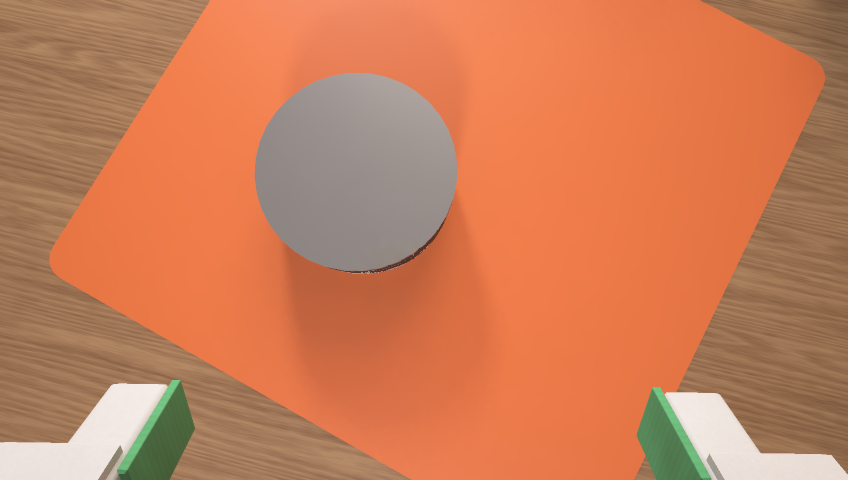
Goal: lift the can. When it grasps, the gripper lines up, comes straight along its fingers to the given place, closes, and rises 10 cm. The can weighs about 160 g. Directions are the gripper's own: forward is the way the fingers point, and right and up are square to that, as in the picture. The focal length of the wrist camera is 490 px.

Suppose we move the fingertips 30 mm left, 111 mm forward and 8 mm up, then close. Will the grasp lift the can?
Yes
